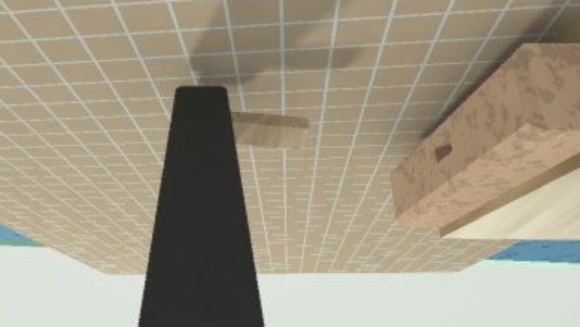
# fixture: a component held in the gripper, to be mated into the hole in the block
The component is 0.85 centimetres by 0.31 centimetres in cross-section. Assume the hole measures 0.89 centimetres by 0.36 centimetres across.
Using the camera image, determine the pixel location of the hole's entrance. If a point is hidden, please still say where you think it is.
(443, 150)
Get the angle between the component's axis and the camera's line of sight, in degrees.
75.1
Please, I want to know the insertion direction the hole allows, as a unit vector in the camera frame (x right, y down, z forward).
[1.00, 0.01, -0.01]
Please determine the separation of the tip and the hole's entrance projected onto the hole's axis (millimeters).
32
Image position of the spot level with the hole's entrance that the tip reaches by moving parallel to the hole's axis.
(440, 135)
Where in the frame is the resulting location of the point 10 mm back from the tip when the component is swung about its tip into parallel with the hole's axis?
(262, 133)
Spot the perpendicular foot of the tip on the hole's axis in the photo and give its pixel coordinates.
(305, 148)
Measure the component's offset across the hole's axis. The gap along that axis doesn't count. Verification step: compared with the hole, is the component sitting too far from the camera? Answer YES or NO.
YES
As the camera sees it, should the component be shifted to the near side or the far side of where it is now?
the near side
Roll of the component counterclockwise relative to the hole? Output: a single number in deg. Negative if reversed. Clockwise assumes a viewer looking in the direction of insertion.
14.7
